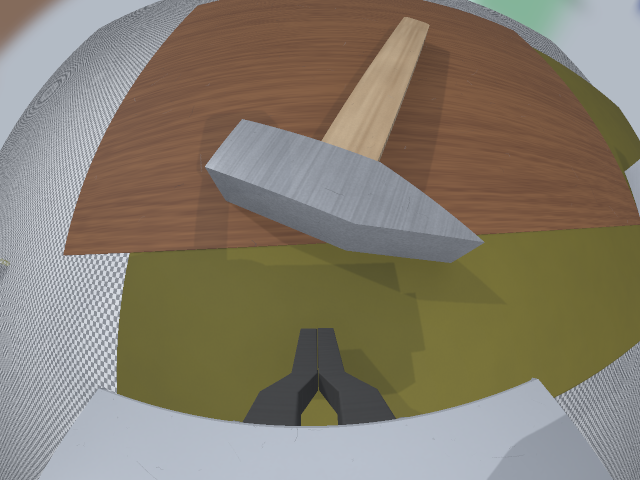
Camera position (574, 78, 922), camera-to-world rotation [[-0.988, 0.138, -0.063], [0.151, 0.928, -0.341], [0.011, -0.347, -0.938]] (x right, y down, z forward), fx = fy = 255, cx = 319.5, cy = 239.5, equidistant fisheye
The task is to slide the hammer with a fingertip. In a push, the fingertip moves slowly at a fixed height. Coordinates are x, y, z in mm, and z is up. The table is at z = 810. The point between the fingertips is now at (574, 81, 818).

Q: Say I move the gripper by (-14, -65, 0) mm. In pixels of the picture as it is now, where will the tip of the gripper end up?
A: (326, 190)

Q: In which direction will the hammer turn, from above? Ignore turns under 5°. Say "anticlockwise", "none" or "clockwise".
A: none
